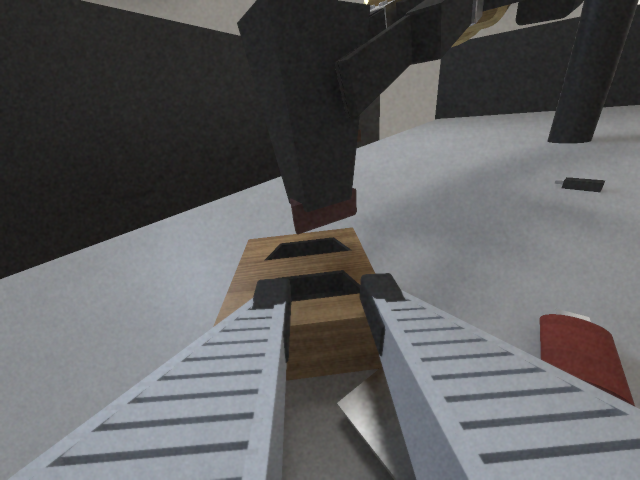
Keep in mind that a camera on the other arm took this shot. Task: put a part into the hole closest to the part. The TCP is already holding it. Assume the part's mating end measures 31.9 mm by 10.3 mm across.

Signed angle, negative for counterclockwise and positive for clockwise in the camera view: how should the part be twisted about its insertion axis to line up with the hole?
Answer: 28.4°
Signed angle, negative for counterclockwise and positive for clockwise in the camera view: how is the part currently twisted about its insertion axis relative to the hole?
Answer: -28.4°
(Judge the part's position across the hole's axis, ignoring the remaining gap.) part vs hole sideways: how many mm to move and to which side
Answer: 7.9 mm, left
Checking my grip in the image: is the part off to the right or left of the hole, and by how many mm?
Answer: Right, 7.9 mm
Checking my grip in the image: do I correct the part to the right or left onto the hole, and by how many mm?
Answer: Left, 7.9 mm
